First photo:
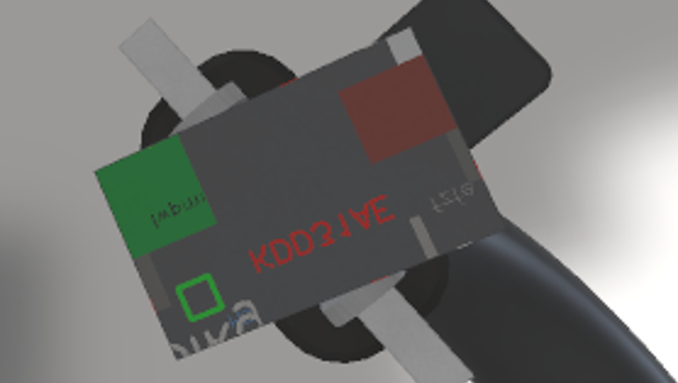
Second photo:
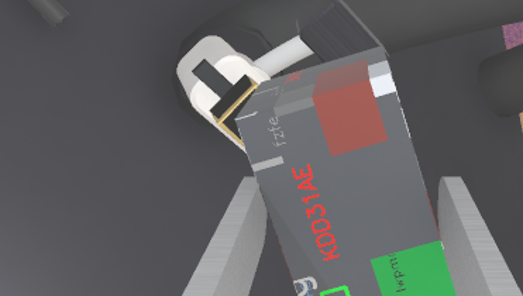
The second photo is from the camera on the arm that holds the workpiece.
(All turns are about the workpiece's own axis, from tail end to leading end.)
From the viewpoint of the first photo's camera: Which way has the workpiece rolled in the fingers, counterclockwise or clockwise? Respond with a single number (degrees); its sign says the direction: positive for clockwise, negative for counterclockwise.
17.0
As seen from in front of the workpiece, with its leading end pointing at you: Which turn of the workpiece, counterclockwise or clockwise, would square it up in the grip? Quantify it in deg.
Counterclockwise, 17.0°
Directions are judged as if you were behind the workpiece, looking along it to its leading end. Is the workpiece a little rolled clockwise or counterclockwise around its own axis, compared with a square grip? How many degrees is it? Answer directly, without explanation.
Counterclockwise, 17.0°
